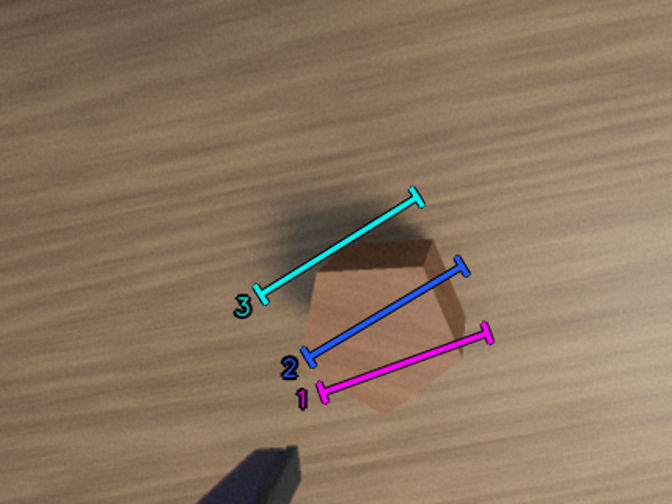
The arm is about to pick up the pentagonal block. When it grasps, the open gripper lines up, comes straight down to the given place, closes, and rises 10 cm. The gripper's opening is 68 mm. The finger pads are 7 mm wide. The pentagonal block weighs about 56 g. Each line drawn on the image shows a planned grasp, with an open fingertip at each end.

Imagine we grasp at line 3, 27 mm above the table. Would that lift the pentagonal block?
No.
